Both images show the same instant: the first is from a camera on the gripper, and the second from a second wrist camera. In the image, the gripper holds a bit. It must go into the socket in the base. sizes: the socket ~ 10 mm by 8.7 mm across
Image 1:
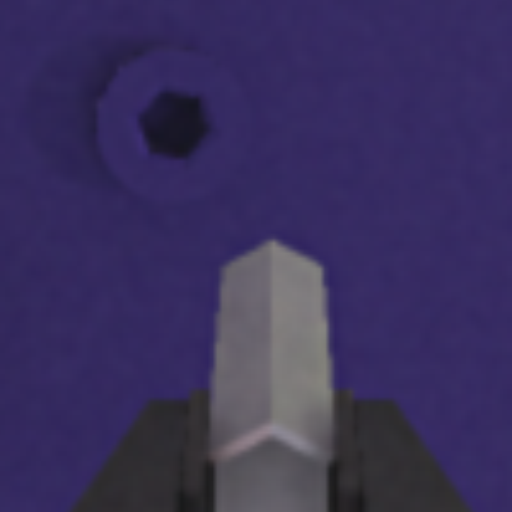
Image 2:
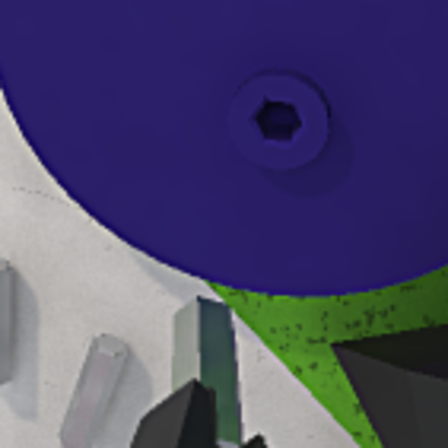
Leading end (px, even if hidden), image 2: x=203, y=321

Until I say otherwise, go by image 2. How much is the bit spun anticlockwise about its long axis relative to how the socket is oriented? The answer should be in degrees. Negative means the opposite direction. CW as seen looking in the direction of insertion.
-17

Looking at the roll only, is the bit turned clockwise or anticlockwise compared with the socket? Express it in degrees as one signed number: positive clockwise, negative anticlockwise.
17
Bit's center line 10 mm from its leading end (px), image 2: x=205, y=359
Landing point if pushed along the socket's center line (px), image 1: x=185, y=143
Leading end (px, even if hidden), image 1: x=272, y=291
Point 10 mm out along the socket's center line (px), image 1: x=179, y=136

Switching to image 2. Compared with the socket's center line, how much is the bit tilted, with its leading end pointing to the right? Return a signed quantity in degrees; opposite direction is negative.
-11

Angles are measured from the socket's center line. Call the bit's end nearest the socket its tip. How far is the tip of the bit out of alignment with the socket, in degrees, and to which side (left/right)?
11 degrees, left
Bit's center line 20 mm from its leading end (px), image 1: x=272, y=395
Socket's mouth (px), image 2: x=278, y=123

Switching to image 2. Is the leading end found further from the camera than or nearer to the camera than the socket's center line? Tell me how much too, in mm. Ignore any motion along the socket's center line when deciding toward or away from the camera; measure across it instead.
3 mm nearer
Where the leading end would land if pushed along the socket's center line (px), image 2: x=282, y=110
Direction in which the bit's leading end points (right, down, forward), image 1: [0.00, -0.17, 0.98]
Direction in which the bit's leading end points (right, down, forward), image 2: [0.02, -0.63, 0.78]
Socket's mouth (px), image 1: x=173, y=126
